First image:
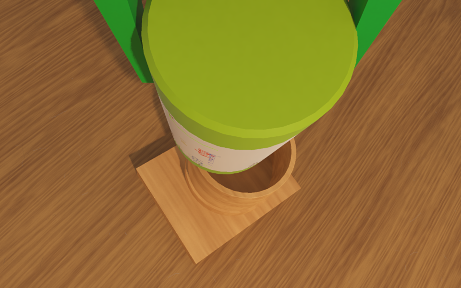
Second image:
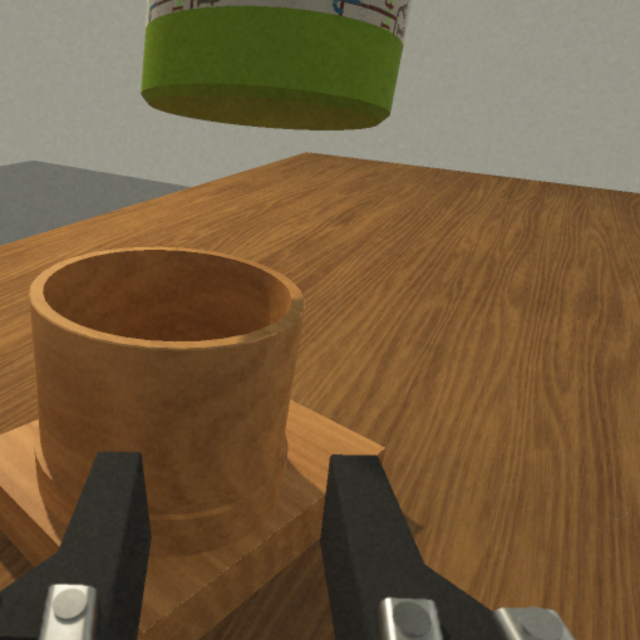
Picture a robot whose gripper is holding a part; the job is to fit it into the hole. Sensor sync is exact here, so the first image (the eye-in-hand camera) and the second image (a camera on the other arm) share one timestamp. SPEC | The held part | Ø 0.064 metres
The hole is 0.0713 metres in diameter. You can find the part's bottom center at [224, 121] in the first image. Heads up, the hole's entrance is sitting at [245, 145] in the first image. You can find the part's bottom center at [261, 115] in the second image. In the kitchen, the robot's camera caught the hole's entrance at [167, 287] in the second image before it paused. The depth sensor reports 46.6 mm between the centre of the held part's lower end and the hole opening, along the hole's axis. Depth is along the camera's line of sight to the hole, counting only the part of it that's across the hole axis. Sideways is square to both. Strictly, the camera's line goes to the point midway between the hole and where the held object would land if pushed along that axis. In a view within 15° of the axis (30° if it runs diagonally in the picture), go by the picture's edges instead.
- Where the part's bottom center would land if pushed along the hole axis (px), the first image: [214, 148]

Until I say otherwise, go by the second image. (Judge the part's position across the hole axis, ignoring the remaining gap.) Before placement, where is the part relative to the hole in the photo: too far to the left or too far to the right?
It's too far to the right.
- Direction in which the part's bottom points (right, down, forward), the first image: [-0.09, 0.18, 0.98]
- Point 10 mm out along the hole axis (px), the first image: [248, 140]
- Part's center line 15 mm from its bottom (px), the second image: [269, 52]
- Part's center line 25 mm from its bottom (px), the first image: [228, 110]
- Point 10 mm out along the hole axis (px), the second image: [169, 254]

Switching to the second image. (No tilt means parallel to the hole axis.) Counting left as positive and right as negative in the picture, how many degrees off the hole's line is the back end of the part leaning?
-2.4°

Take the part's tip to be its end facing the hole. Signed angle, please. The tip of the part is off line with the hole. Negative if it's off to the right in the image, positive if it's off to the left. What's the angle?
2.4°

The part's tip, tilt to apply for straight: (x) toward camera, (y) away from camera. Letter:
y

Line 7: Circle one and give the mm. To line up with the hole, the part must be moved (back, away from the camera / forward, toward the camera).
Forward, toward the camera, 8 mm

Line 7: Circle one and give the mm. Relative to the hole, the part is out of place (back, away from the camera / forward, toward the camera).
Back, away from the camera, 8 mm
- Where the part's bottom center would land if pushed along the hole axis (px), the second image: [243, 282]
